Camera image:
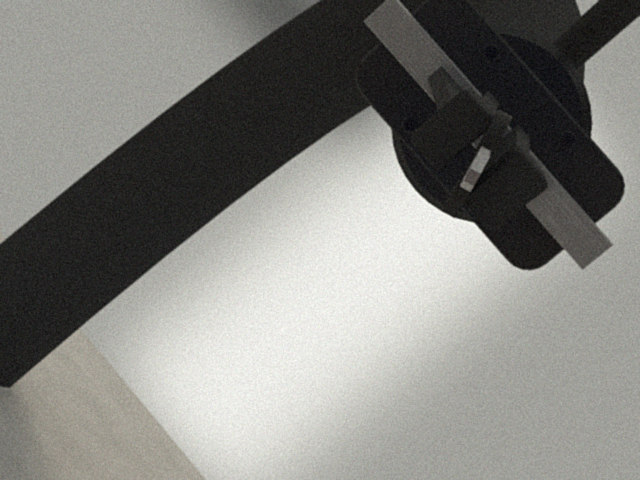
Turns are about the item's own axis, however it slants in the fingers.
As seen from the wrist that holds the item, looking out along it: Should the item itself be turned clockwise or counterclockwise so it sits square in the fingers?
counterclockwise
